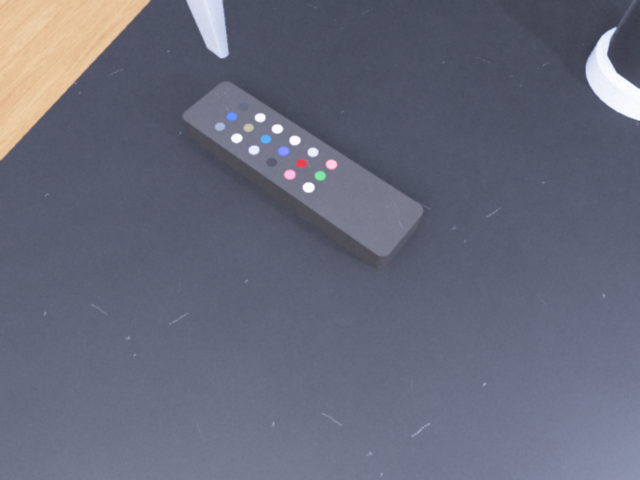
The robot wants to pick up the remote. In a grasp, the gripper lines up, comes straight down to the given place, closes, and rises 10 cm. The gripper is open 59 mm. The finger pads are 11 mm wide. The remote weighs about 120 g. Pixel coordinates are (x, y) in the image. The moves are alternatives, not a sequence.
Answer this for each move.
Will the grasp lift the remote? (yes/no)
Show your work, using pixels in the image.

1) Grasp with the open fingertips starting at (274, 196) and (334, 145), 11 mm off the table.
Way in: clear.
The fingers overlap it by 8 mm from their tips.
Width at the pads: 47 mm
Once gripped, the pads press on it head-on.
Weight: about 120 g
Center of mass: (297, 168), 5 mm horizontally from the middle of where it's gripped
The pads can hold that.
Answer: yes

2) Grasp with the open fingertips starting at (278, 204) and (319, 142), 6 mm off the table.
Way in: clear.
The fingers overlap it by 13 mm from their tips.
Width at the pads: 49 mm
Once gripped, the pads press on it about 10° from head-on.
Weight: about 120 g
Center of mass: (297, 168), 2 mm horizontally from the middle of where it's gripped
The pads can hold that.
Answer: yes

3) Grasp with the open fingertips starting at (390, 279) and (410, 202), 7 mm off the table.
Way in: clear.
The fingers overlap it by 12 mm from their tips.
They meet a corner or a slope.
That's too steep for friction to hold.
Answer: no

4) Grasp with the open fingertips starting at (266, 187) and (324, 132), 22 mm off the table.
Way in: clear.
Between the pads: nothing. They close 3 mm short of it.
Answer: no

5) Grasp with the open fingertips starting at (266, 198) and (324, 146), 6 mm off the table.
Way in: clear.
The fingers overlap it by 13 mm from their tips.
Width at the pads: 47 mm
Once gripped, the pads press on it head-on.
Weight: about 120 g
Center of mass: (297, 168), 0 mm horizontally from the middle of where it's gripped
The pads can hold that.
Answer: yes
